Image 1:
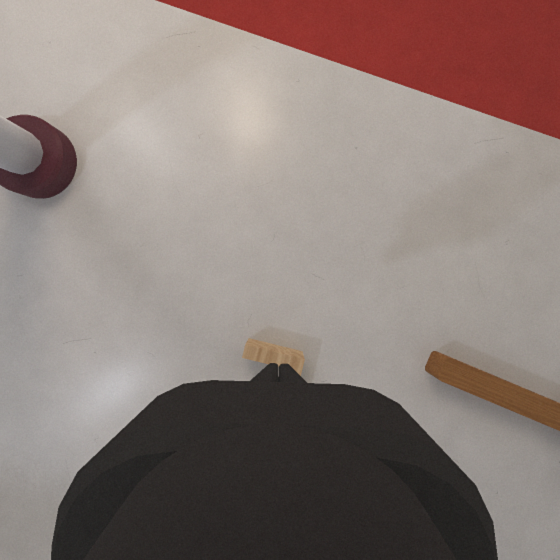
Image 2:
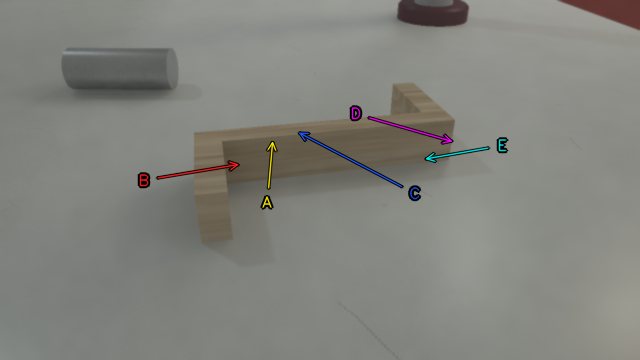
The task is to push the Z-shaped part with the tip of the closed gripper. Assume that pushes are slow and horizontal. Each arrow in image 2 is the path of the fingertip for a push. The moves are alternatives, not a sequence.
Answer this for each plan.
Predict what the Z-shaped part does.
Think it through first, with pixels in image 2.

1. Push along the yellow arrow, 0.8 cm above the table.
Center of mass: [328, 146]
Path: [268, 188] to [272, 142]
Looking along the push, its line passes 3.4 cm left of the center of mass.
Pushing on the left turns it clockwise.
Answer: It slides, and turns clockwise by about 25° (seen from above).

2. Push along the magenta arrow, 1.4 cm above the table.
Center of mass: [328, 146]
Path: [369, 117] to [451, 141]
Looking along the push, its line passes 5.0 cm left of the center of mass.
Pushing on the left turns it clockwise.
Answer: It slides, and turns clockwise by about 15° (seen from above).
